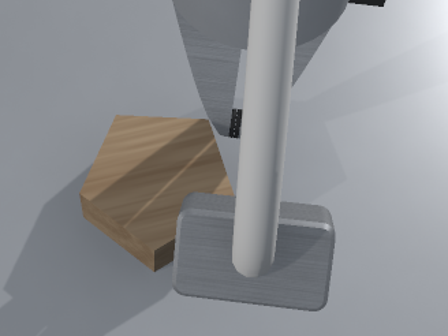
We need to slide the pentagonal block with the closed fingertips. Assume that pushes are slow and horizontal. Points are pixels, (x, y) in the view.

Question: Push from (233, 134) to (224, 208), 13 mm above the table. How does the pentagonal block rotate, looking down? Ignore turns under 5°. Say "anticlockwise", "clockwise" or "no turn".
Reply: clockwise
